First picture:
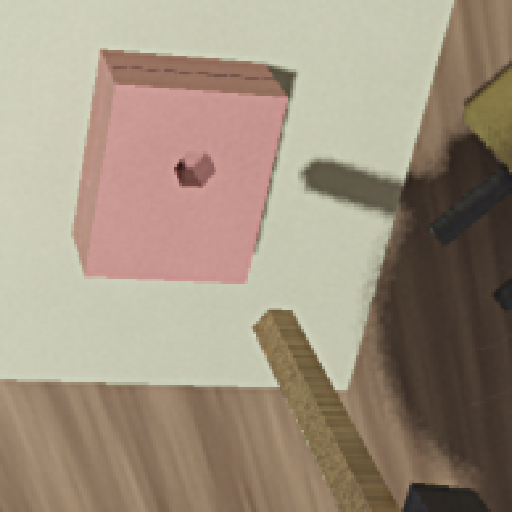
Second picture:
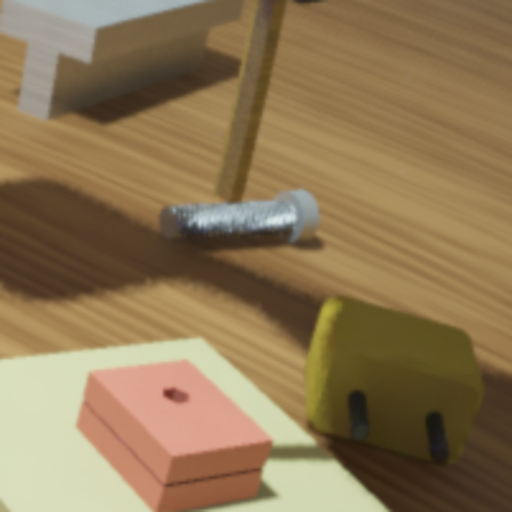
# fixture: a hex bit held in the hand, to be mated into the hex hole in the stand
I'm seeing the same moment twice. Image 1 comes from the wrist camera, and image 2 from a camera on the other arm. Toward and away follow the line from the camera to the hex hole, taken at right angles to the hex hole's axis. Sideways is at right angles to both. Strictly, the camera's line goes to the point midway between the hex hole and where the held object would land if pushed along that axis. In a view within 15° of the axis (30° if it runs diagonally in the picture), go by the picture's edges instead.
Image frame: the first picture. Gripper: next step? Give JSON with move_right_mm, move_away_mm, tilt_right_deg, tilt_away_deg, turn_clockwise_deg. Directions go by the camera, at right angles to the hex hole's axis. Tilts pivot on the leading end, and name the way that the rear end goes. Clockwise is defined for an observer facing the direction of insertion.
{"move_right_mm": -0.1, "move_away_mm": 0.0, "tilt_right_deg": 0, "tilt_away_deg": 0, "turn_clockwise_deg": 0}
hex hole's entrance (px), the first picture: [194, 169]
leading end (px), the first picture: [275, 326]
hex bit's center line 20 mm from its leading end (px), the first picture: [325, 425]
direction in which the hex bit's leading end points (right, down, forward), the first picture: [-0.16, -0.48, 0.86]
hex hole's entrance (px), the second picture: [176, 395]
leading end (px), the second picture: [227, 198]
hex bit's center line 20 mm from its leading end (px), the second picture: [250, 98]
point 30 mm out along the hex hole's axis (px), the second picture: [211, 261]
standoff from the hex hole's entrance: 43 mm
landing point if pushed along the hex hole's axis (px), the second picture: [176, 395]
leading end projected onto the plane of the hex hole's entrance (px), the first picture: [195, 169]
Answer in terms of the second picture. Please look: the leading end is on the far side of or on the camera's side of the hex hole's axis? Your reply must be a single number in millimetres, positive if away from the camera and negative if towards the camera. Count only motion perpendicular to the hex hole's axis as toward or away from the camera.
0
